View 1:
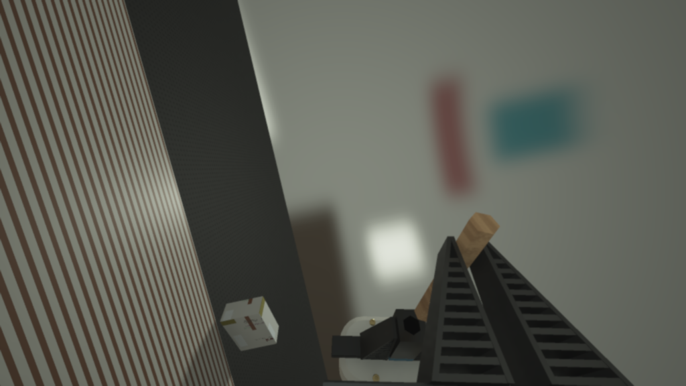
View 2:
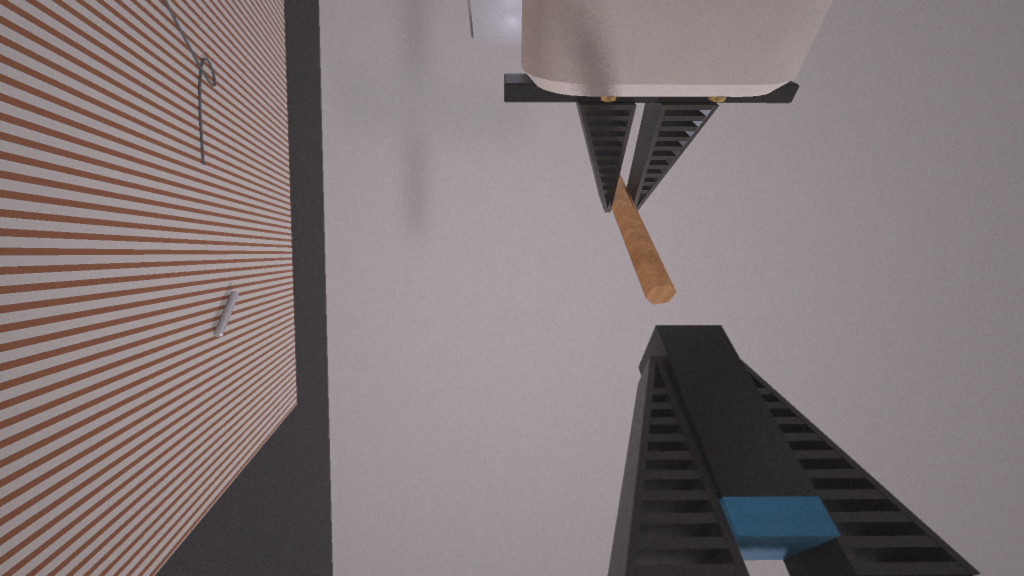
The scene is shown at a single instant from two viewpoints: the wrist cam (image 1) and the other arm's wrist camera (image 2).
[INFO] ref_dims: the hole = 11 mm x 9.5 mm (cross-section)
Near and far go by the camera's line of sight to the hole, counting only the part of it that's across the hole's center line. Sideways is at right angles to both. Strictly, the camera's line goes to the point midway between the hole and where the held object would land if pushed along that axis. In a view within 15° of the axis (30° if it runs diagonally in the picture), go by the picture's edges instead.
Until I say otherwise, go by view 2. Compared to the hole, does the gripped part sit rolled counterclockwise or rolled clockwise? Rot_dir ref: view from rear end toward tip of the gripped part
Counterclockwise

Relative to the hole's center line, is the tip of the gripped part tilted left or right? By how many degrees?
0°

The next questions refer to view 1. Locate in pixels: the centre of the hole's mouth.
(411, 324)

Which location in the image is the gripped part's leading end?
(422, 313)

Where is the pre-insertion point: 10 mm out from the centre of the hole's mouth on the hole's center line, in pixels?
(415, 319)

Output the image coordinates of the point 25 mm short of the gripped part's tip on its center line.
(435, 293)

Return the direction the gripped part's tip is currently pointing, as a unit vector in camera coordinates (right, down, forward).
[-0.02, 0.71, 0.70]

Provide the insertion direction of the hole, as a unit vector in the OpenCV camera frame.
[-0.02, 0.72, 0.69]

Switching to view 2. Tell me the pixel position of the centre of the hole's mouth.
(677, 347)

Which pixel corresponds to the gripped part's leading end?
(660, 294)

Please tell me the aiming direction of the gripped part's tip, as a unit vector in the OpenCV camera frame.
[0.00, 0.69, -0.73]

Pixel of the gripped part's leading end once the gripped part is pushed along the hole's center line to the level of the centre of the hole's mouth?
(683, 346)

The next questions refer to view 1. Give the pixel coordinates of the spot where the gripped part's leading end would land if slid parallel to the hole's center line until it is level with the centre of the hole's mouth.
(414, 325)
